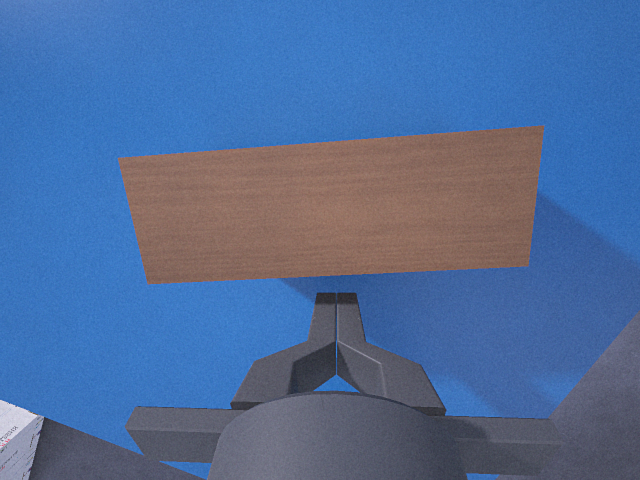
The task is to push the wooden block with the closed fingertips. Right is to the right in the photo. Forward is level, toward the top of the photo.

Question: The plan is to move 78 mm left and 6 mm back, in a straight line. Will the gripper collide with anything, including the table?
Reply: No

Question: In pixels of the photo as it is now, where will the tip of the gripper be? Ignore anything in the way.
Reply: (144, 317)

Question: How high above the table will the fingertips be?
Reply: 42 mm

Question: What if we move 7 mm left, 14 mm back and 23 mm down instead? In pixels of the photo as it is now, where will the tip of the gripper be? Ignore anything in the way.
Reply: (321, 313)

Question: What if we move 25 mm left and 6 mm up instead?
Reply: (270, 316)

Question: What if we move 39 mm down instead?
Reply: (336, 272)

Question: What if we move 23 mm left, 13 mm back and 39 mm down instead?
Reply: (291, 295)

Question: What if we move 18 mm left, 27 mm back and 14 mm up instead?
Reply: (288, 391)

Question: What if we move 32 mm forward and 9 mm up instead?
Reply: (337, 237)

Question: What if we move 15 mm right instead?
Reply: (374, 310)
